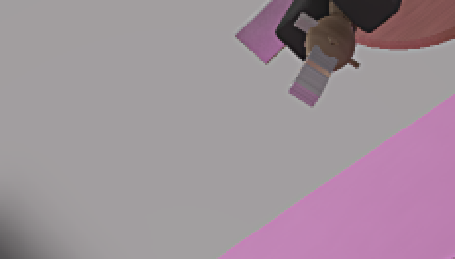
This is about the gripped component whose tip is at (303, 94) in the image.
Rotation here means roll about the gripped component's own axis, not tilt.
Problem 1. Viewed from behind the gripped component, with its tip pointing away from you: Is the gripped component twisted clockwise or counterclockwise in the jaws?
clockwise

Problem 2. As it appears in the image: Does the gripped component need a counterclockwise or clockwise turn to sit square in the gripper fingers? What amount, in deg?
clockwise, 13°
